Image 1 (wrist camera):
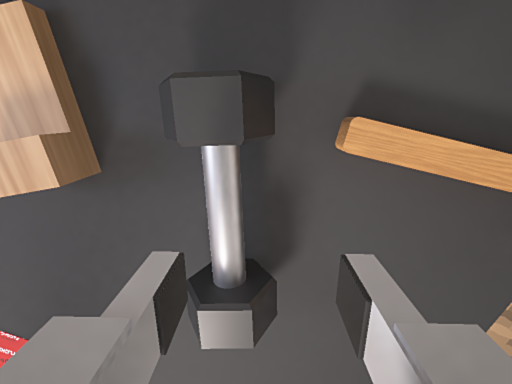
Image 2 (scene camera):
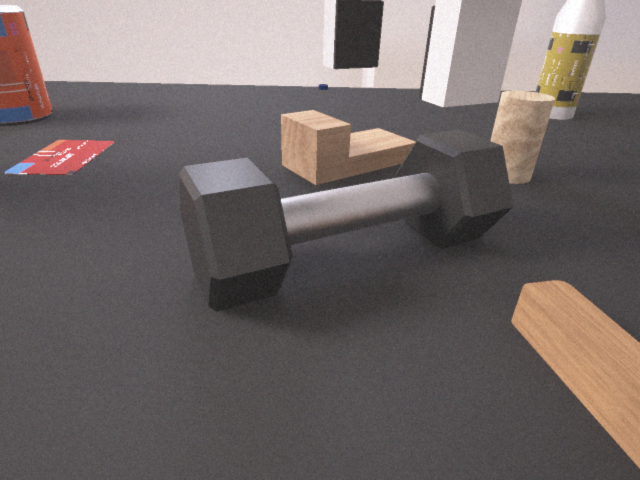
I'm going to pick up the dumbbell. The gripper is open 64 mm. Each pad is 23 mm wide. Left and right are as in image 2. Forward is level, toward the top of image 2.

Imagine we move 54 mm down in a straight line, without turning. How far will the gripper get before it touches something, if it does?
All the way
